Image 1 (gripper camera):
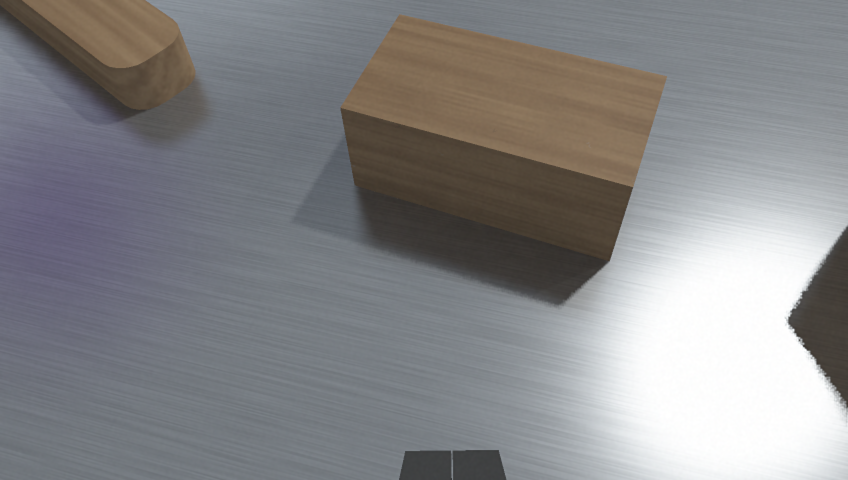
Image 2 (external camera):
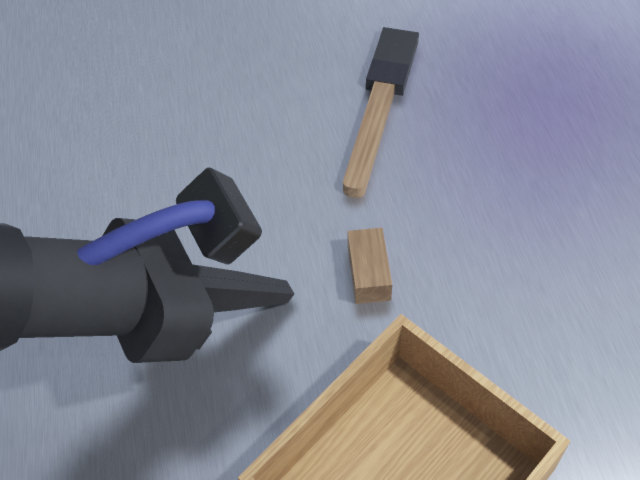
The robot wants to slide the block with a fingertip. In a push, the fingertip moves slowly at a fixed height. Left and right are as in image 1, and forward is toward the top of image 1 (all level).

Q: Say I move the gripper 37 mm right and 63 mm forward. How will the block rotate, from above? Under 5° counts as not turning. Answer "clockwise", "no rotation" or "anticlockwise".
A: anticlockwise
